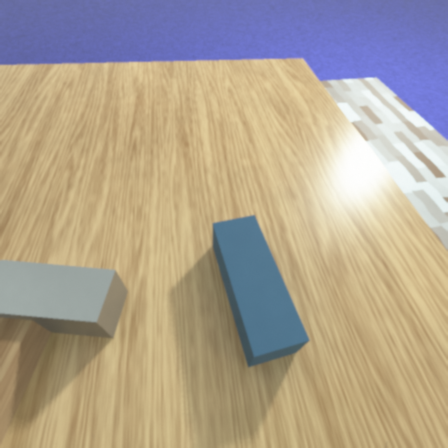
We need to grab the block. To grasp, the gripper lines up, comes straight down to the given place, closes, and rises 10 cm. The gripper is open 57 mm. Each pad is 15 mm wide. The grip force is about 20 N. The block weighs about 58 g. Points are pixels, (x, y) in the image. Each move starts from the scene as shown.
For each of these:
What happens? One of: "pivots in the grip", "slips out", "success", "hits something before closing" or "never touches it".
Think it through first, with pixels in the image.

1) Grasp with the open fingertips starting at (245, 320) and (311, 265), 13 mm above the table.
Way in: a finger hits the block at (240, 312).
Answer: hits something before closing

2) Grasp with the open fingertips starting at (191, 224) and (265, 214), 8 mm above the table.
Way in: clear.
Between the pads: nothing. They close 7 mm to the side of it.
Answer: never touches it

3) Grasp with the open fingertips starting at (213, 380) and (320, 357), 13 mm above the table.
Way in: clear.
The fingers overlap it by 14 mm from their tips.
Width at the pads: 29 mm
Once gripped, the pads press on it head-on.
Weight: about 58 g
Center of mass: (251, 283), 41 mm horizontally from the middle of where it's gripped
The pads can hold that.
Answer: success

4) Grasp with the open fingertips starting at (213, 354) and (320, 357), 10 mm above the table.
Way in: clear.
The fingers overlap it by 17 mm from their tips.
Width at the pads: 31 mm
Once gripped, the pads press on it about 5° from head-on.
Weight: about 58 g
Center of mass: (251, 283), 39 mm horizontally from the middle of where it's gripped
The pads can hold that.
Answer: success

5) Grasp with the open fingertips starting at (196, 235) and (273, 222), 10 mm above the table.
Way in: clear.
The fingers overlap it by 17 mm from their tips.
Width at the pads: 28 mm
Once gripped, the pads press on it head-on.
Weight: about 58 g
Center of mass: (251, 283), 41 mm horizontally from the middle of where it's gripped
The pads can hold that.
Answer: success

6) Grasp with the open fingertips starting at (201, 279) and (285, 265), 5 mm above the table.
Way in: clear.
The fingers overlap it by 22 mm from their tips.
Width at the pads: 30 mm
Once gripped, the pads press on it head-on.
Weight: about 58 g
Center of mass: (251, 283), 12 mm horizontally from the middle of where it's gripped
The pads can hold that.
Answer: success
